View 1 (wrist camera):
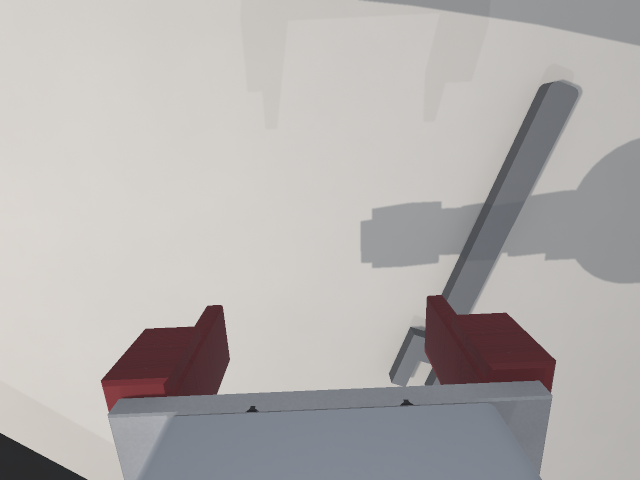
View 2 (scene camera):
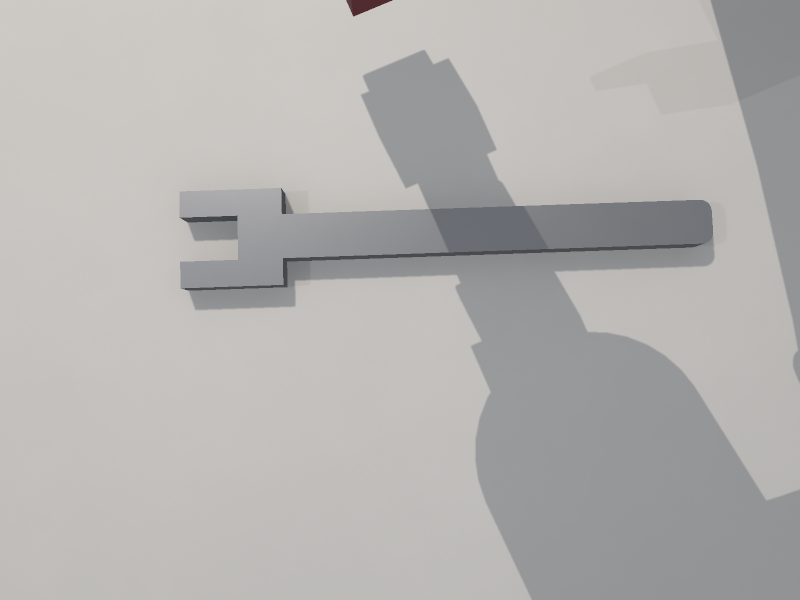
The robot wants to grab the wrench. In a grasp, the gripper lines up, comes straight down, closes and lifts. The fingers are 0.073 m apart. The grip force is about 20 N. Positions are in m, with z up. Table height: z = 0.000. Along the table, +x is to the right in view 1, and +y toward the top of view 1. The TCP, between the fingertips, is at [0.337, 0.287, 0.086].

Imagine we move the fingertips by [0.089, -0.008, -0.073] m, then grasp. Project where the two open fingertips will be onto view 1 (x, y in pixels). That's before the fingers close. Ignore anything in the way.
[414, 277] and [543, 271]

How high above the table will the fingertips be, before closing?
0.013 m

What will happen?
The fingers miss it, and close on air.
